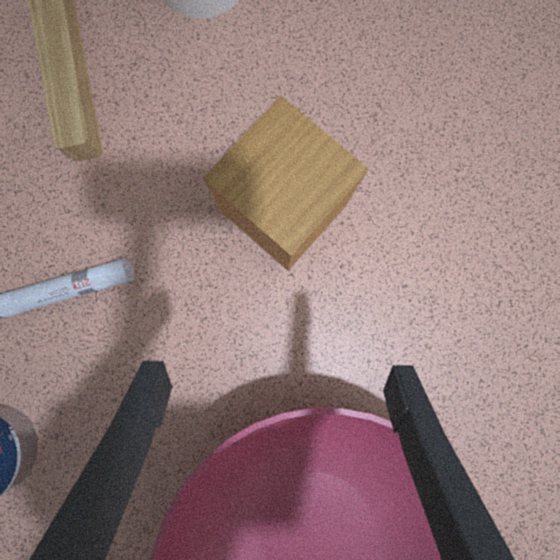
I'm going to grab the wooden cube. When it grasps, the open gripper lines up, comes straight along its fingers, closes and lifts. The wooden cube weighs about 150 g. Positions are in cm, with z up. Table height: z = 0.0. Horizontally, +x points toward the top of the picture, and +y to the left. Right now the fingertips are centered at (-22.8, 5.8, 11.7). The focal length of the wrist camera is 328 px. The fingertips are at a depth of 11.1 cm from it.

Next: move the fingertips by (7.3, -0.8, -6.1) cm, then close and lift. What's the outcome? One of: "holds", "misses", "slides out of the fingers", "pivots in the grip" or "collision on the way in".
slides out of the fingers

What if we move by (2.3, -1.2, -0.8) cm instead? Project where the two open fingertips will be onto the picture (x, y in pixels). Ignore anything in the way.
(210, 307) and (409, 311)

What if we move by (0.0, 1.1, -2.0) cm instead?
(158, 365) and (343, 368)

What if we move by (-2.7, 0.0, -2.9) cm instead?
(189, 427) and (366, 430)

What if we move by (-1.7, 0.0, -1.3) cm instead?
(179, 415) and (376, 418)

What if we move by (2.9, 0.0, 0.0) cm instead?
(171, 288) and (384, 292)

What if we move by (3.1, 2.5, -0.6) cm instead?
(110, 284) and (311, 288)

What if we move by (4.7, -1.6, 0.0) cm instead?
(217, 236) and (426, 240)
